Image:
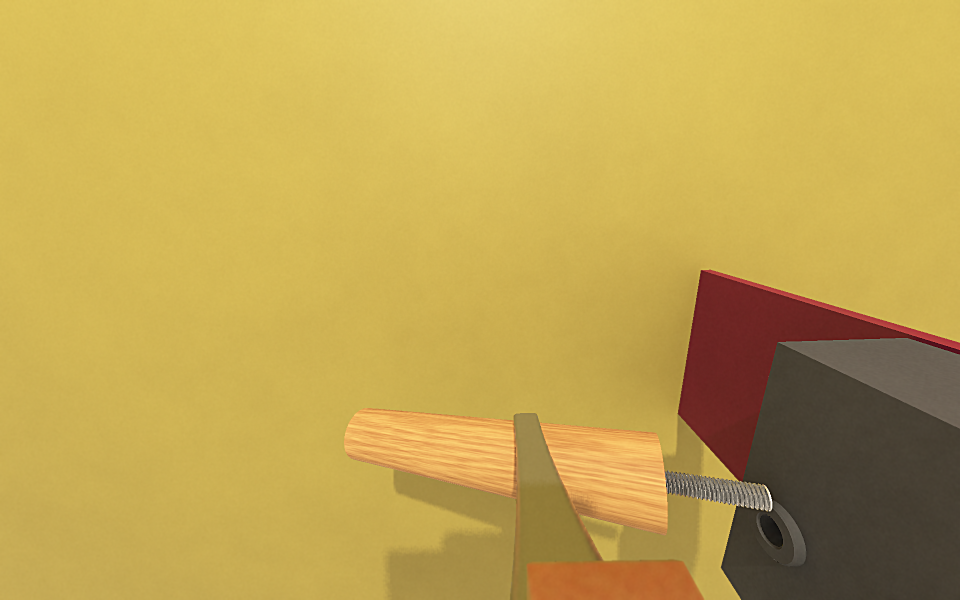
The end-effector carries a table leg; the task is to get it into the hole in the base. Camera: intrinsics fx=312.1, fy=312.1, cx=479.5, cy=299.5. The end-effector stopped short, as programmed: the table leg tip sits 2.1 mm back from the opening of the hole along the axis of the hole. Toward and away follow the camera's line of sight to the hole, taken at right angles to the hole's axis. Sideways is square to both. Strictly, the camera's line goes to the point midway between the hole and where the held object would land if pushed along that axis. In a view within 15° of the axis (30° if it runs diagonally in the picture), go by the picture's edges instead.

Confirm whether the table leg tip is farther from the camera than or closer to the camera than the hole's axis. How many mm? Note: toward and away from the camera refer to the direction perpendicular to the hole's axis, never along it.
7.5 mm closer

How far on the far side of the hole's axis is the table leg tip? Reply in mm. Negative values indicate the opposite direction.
-7.5

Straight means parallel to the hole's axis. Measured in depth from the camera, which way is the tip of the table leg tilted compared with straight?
Toward the camera

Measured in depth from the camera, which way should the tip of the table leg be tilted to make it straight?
Away from the camera

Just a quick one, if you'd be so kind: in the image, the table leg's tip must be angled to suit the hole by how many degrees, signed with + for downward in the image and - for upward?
-11°

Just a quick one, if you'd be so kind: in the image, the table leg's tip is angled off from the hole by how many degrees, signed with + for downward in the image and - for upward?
+11°

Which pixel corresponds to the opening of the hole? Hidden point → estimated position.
(769, 530)

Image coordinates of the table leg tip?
(767, 498)

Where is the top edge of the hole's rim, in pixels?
(762, 514)

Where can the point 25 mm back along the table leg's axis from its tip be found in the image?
(653, 479)

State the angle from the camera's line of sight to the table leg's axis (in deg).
72

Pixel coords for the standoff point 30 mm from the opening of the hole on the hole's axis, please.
(649, 531)

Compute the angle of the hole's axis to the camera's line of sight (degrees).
56

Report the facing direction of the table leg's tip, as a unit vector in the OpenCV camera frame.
[0.93, -0.03, -0.37]

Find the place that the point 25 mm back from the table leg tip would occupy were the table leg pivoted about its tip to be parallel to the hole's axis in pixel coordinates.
(664, 499)

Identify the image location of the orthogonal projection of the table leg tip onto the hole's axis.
(760, 530)

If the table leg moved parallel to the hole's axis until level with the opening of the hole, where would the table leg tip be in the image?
(775, 497)
